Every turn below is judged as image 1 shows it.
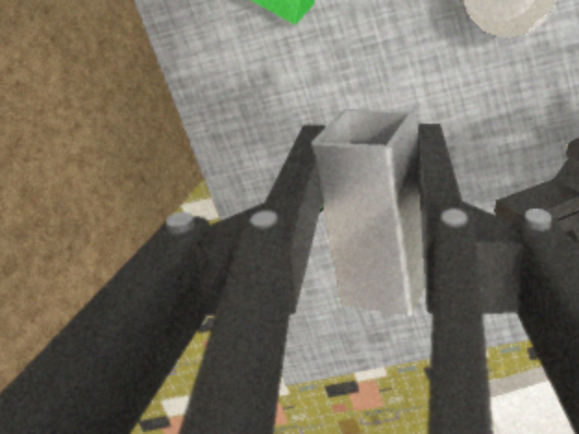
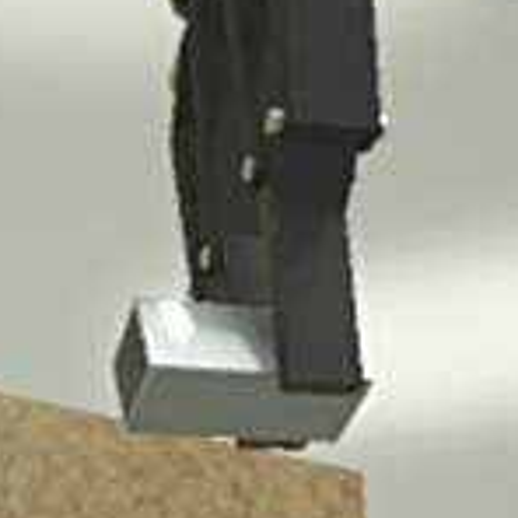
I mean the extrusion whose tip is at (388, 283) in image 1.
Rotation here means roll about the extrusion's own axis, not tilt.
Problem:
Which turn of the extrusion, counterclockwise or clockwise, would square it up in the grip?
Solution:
Counterclockwise
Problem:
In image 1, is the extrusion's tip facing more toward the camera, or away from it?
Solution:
Away
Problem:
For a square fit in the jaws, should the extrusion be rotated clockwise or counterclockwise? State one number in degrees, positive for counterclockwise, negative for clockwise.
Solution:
18
